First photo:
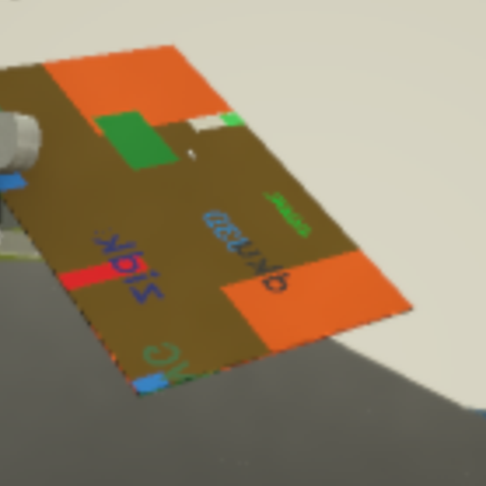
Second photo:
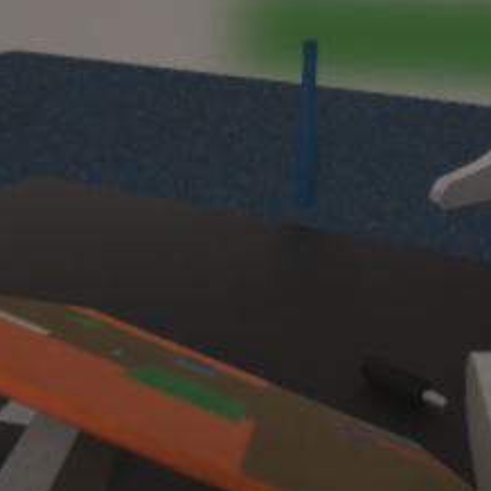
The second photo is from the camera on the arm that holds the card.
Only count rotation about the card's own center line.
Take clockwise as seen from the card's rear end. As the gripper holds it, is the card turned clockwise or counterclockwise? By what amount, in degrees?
clockwise, 19.7 degrees
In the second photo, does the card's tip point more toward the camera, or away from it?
away
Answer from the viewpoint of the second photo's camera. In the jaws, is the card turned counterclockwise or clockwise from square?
clockwise
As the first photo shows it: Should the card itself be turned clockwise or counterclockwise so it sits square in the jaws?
clockwise
